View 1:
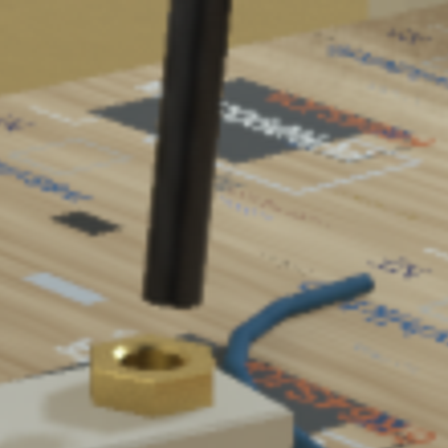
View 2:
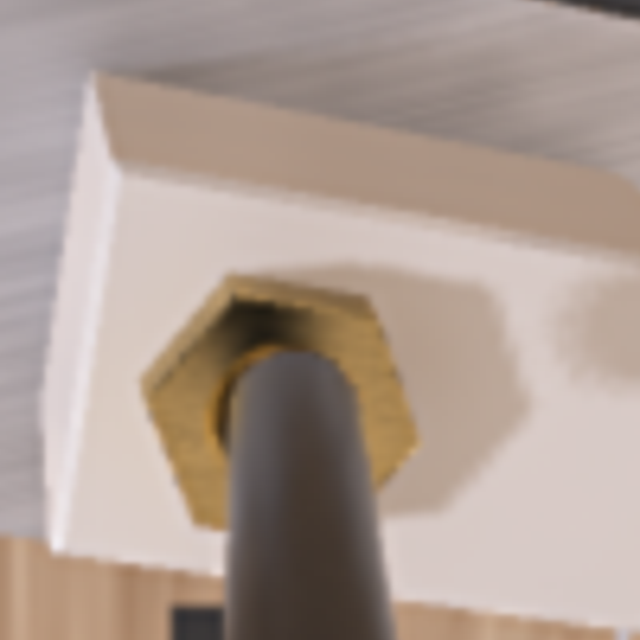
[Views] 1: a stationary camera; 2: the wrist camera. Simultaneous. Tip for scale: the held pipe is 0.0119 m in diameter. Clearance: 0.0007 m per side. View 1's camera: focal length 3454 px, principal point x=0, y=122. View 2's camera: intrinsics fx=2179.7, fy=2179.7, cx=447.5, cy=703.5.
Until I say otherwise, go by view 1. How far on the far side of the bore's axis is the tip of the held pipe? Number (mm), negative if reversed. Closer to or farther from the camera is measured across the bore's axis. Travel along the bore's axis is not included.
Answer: -3.0
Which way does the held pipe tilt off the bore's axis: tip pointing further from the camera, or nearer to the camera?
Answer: Nearer
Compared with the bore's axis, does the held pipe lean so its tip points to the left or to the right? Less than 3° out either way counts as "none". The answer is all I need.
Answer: Left
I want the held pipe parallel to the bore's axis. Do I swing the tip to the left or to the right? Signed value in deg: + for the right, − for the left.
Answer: 4
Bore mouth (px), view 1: x=152, y=357
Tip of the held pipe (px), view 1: x=172, y=300
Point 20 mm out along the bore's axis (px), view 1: x=154, y=259
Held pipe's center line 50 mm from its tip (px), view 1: x=196, y=44
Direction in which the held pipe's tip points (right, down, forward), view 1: [-0.08, 0.97, 0.22]
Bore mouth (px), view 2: x=285, y=423
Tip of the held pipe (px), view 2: x=295, y=416
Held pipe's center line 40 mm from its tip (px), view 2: x=306, y=580
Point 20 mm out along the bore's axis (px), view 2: x=312, y=491
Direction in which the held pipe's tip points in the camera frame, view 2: [-0.08, -0.42, 0.90]
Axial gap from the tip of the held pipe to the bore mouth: 12.8 mm
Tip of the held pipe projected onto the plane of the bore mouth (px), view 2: x=279, y=376
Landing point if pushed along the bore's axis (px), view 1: x=170, y=363
